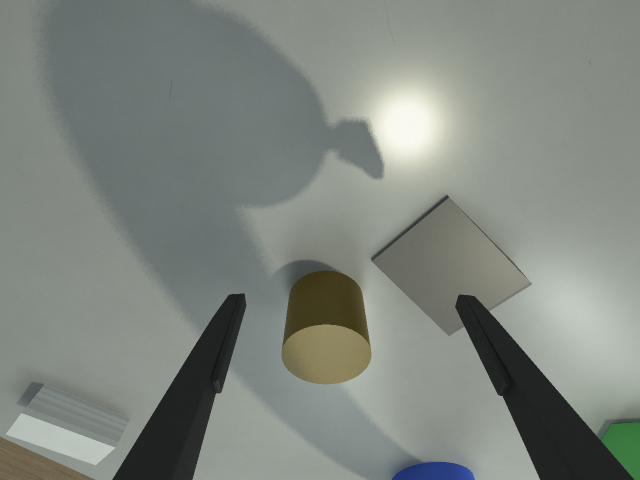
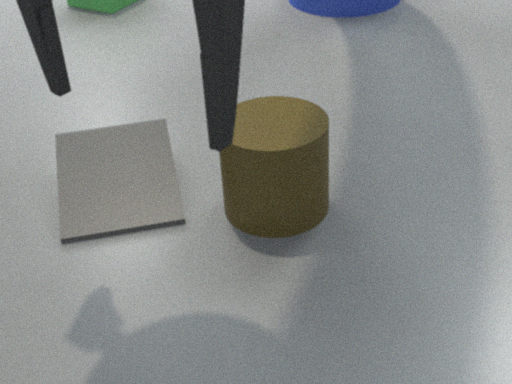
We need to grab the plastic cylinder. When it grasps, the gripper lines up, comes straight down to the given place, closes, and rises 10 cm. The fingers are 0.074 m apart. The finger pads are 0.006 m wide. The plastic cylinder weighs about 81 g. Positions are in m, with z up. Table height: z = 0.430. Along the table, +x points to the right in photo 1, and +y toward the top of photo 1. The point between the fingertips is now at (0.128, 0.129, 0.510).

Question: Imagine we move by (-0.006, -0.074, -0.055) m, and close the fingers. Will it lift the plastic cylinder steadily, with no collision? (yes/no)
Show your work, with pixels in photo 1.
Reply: Open fingertips: (268, 329) and (389, 330)
Their height above the table: 0.025 m
Way in: clear.
The fingers overlap it by 0.021 m from their tips.
Width at the pads: 0.049 m
Once gripped, the pads press on it head-on.
Weight: about 81 g
Center of mass: (326, 325), 0.002 m horizontally from the middle of where it's gripped
The pads can hold that.
Answer: yes
